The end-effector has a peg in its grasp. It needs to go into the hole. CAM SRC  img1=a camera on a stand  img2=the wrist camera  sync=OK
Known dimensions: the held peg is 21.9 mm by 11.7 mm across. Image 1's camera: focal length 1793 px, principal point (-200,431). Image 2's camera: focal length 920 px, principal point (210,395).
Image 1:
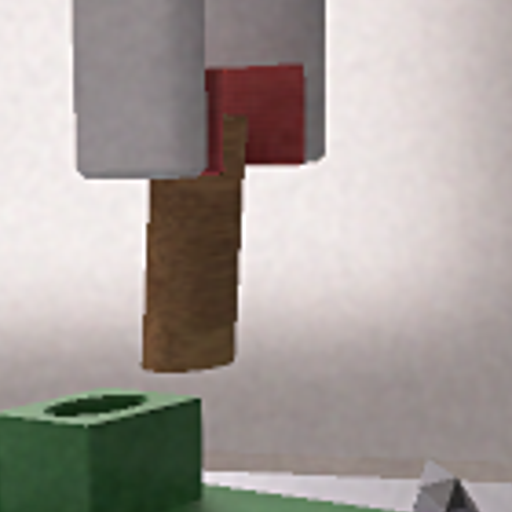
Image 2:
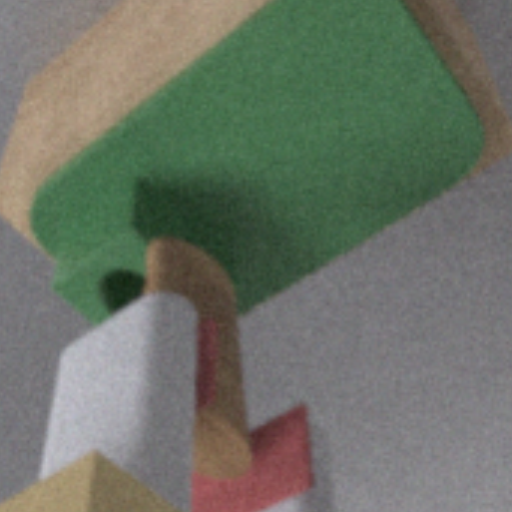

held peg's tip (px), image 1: (188,363)
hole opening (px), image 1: (96,405)
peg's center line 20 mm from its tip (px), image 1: (193,249)
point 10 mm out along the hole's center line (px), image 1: (95,350)
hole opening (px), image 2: (146,309)
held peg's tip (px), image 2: (192,279)
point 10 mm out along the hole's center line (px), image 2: (143,342)
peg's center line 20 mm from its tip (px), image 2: (194,347)
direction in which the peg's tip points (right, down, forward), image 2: [-0.04, -0.68, 0.74]
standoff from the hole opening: 8.2 mm
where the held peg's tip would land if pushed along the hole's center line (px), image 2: (193,252)
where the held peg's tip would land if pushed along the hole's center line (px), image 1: (189,409)
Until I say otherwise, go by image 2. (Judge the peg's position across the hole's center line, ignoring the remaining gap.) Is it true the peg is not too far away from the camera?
Yes
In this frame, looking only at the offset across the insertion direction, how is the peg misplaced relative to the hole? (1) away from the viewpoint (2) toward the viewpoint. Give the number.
2
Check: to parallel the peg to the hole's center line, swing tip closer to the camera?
yes
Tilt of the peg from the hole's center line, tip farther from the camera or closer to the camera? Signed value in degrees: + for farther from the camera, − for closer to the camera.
+3.0
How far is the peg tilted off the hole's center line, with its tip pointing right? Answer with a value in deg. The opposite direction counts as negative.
-2.4
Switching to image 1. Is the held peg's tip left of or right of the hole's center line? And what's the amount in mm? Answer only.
16.2 mm right
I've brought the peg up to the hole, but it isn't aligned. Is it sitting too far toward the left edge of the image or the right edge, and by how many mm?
The right edge, 16.2 mm
